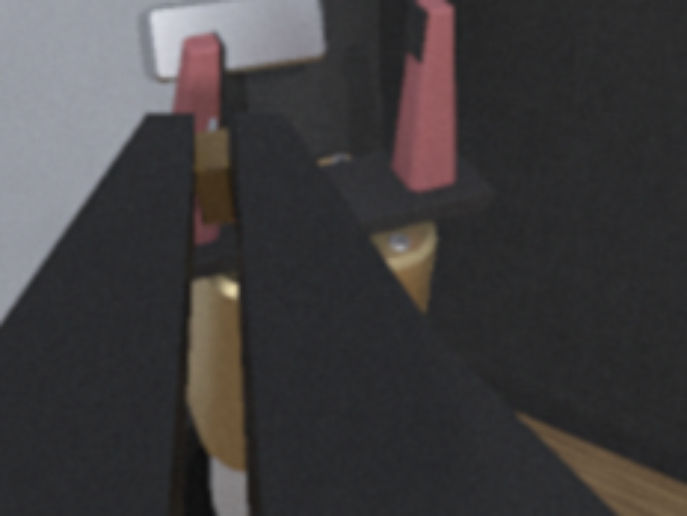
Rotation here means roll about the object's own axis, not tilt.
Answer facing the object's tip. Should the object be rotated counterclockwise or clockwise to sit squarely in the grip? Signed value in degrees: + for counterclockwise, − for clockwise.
9
